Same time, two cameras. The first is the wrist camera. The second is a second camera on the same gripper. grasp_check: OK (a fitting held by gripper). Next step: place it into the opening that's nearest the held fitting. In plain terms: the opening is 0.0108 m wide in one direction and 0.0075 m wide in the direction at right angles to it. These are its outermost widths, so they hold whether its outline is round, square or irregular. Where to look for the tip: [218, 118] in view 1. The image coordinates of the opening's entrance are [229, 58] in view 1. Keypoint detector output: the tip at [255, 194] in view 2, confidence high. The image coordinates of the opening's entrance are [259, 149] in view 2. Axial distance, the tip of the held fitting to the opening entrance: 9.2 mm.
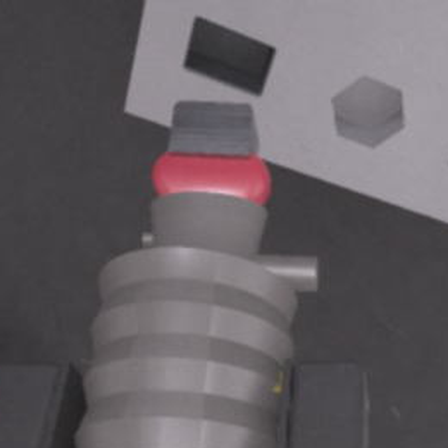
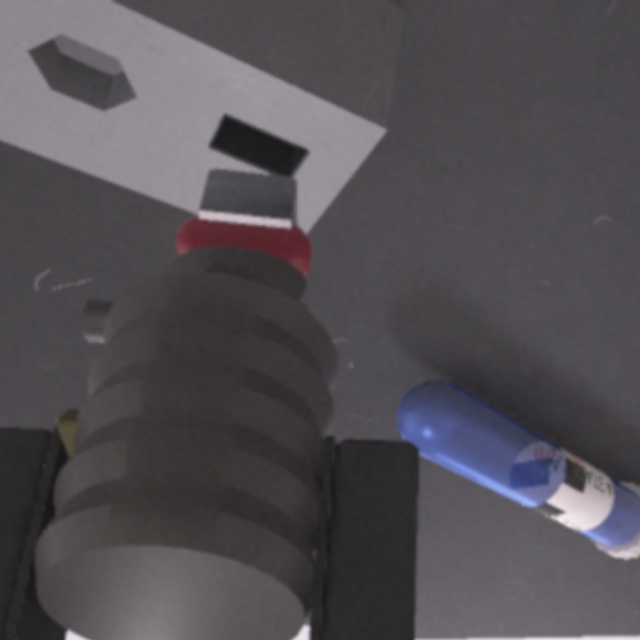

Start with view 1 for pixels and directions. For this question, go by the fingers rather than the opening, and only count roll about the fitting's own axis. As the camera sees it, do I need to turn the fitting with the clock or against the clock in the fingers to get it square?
against

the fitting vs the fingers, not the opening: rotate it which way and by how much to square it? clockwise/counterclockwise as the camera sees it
counterclockwise, 4°

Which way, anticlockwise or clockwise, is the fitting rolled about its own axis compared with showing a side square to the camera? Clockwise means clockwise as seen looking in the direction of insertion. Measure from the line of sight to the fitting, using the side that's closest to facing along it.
Anticlockwise

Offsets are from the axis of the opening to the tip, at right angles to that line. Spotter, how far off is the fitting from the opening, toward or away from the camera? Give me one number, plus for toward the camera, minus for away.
-3.9 mm

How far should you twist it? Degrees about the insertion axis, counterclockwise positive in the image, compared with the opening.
-23

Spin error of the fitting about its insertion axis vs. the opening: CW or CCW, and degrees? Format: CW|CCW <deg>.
CCW 23

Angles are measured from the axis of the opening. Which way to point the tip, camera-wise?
Away from the camera.

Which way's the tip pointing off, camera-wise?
Toward the camera.

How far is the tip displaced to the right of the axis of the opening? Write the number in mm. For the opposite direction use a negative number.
-0.5
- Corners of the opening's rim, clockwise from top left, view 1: [197, 18], [274, 49], [259, 95], [184, 67]
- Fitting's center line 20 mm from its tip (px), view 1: [206, 245]
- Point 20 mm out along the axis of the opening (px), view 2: [231, 285]
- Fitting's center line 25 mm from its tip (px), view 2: [227, 341]
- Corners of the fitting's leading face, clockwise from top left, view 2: [215, 168], [293, 177], [294, 219], [219, 211]
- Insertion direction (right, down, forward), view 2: [0.10, -0.95, 0.29]
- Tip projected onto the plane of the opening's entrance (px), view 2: [268, 132]
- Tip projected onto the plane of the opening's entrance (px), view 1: [222, 83]

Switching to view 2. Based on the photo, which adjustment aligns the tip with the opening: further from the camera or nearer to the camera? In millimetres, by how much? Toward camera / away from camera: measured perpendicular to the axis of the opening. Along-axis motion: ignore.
3.8 mm further
